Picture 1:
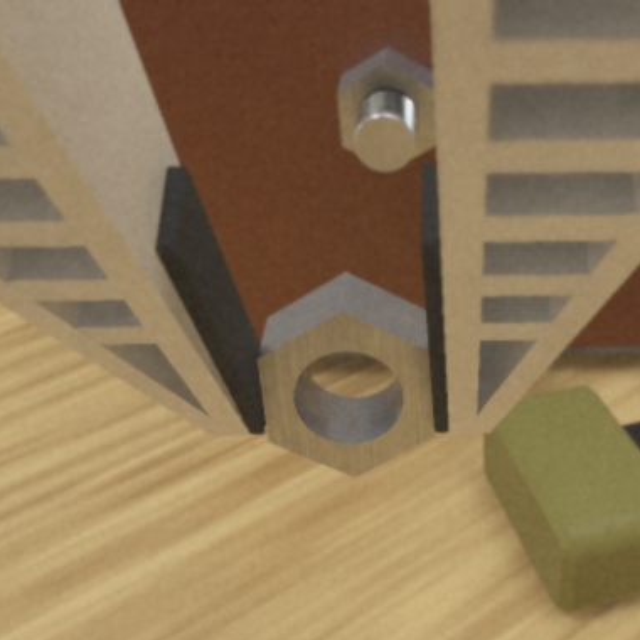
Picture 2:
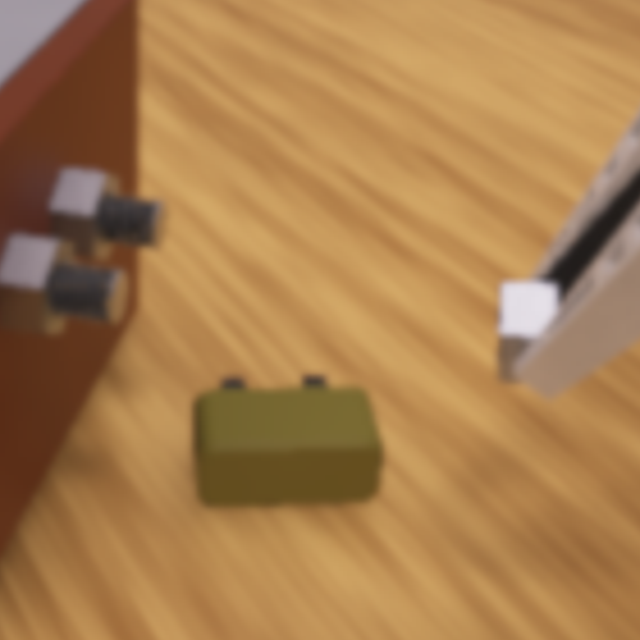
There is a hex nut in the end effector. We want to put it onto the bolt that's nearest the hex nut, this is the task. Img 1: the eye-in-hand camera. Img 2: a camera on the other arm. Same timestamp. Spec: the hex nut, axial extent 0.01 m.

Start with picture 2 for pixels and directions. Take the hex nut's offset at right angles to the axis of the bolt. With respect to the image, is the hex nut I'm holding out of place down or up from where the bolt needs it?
up

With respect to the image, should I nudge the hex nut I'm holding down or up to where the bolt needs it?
down

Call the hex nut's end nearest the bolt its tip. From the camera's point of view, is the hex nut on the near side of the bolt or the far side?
The near side.

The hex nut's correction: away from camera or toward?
Away from the camera.

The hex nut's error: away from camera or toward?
Toward the camera.

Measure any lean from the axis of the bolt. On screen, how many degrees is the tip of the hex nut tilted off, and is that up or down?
5°, down

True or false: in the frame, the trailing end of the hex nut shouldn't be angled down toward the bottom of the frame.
False
